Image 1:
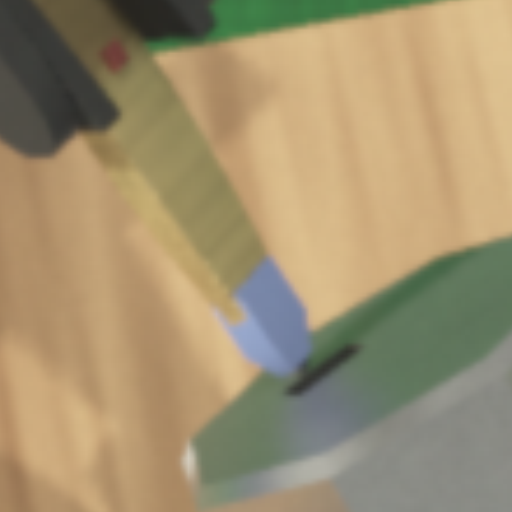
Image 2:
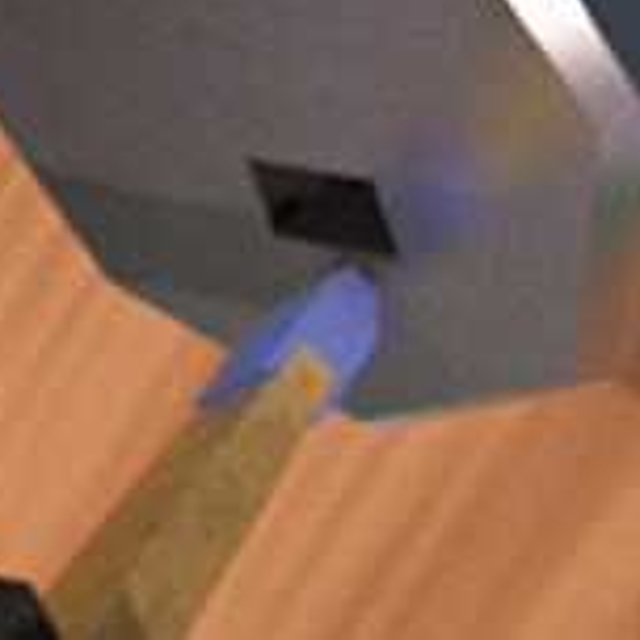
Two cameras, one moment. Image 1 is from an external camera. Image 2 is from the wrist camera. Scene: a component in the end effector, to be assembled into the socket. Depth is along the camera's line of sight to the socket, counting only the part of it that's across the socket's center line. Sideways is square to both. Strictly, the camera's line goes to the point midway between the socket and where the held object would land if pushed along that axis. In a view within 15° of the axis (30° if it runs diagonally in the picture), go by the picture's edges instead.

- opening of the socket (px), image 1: [323, 369]
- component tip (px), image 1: [296, 363]
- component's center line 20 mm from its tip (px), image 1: [166, 169]
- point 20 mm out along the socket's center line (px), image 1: [202, 169]
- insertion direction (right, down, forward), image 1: [0.48, 0.76, 0.42]
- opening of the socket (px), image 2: [322, 209]
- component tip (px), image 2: [346, 287]
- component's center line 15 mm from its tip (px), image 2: [182, 513]
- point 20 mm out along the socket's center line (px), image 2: [70, 495]
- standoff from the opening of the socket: 0.8 mm
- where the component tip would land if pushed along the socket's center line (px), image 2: [355, 276]
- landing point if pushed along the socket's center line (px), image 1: [301, 371]
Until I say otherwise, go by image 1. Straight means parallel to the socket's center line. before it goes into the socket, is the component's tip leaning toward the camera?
yes
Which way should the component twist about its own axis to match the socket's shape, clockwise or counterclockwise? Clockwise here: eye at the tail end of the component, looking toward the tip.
clockwise
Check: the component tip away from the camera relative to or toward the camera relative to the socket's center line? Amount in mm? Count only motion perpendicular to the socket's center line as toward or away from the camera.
away, 3.4 mm
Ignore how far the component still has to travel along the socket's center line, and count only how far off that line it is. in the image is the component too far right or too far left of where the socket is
too far left
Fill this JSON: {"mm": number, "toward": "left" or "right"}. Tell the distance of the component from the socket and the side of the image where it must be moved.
{"mm": 1.7, "toward": "right"}
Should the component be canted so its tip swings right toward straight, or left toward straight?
Left
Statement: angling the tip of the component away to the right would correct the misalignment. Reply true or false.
false
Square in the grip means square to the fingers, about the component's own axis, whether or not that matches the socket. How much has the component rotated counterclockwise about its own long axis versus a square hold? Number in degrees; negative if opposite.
30
